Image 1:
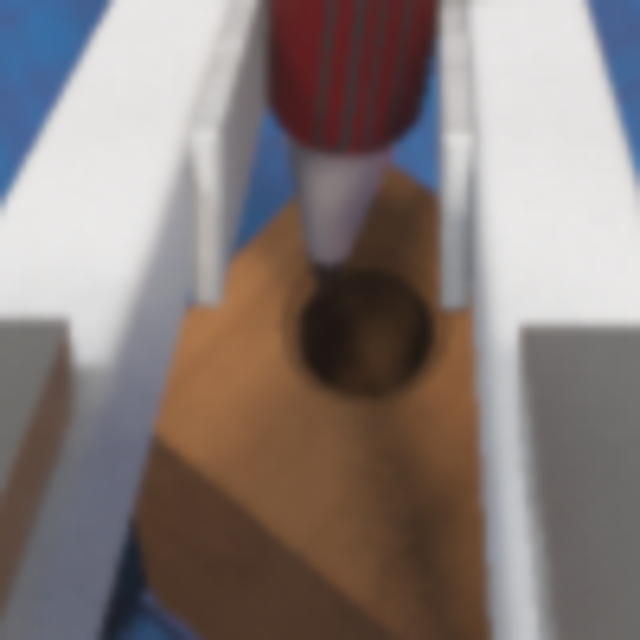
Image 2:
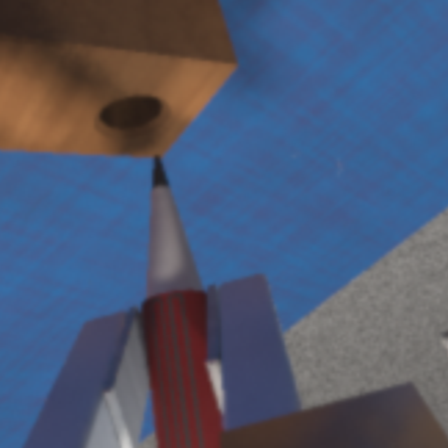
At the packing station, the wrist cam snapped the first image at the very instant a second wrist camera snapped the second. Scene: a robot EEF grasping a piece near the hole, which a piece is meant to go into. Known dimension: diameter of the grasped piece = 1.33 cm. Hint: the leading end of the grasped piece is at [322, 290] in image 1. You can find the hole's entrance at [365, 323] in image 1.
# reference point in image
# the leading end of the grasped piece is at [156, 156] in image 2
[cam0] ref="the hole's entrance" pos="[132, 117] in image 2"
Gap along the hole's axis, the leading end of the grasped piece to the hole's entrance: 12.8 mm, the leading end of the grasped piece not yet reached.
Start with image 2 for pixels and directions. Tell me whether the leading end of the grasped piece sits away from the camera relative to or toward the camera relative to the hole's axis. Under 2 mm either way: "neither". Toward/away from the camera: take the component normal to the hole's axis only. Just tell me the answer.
Toward
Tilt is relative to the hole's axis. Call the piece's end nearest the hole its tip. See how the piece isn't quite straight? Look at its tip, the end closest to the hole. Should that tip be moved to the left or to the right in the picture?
Left
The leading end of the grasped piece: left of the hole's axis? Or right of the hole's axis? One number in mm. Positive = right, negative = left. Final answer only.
3.1
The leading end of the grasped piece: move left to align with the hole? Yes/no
Yes
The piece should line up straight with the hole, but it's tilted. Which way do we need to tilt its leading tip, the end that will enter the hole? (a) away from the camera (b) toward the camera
a
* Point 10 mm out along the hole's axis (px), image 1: [363, 268]
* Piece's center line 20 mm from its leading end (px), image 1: [337, 163]
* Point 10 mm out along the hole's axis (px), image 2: [141, 157]
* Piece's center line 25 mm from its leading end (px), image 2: [172, 273]
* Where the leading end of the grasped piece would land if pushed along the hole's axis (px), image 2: [144, 104]
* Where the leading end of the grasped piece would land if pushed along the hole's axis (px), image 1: [326, 359]
